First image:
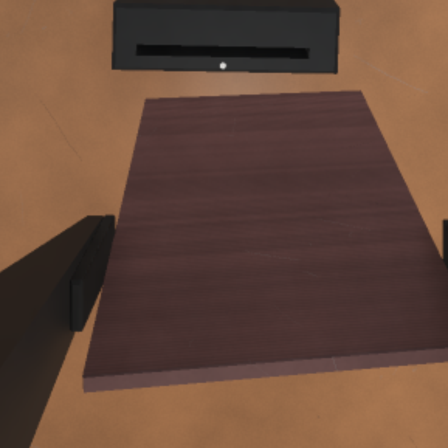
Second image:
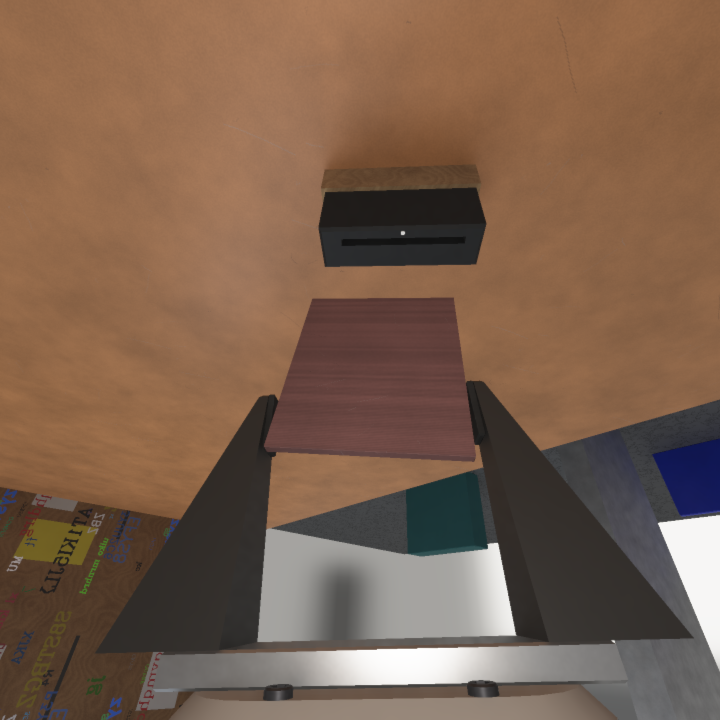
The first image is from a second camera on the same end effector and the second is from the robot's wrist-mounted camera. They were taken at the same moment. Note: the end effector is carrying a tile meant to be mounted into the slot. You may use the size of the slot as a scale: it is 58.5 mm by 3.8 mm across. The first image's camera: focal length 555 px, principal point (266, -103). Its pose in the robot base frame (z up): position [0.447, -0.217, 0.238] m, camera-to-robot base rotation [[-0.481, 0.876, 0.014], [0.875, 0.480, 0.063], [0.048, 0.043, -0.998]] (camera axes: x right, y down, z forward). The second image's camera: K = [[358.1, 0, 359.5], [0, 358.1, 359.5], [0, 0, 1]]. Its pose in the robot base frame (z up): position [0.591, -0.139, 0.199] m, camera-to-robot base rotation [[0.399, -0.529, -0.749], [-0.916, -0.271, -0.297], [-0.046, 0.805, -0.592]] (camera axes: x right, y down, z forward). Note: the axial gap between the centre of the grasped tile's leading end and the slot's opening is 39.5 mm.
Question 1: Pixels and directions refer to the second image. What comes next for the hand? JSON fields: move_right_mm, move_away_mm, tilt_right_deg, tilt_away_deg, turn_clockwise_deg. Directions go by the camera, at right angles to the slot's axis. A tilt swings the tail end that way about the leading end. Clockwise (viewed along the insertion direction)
{"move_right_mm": 9.6, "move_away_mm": 0.1, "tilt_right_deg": 2, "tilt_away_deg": 9, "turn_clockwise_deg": 2}
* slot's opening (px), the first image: (223, 51)
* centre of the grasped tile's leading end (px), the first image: (255, 98)
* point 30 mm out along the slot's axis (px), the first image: (220, 85)
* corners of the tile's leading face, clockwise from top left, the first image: (145, 98), (360, 89), (360, 99), (145, 108)
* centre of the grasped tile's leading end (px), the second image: (381, 300)
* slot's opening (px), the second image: (402, 241)
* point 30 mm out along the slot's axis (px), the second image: (404, 284)
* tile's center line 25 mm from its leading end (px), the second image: (377, 341)
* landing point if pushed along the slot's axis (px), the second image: (382, 242)
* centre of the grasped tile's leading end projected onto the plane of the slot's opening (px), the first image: (251, 51)
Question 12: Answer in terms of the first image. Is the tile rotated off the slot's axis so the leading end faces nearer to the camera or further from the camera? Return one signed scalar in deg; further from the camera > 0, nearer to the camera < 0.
-9
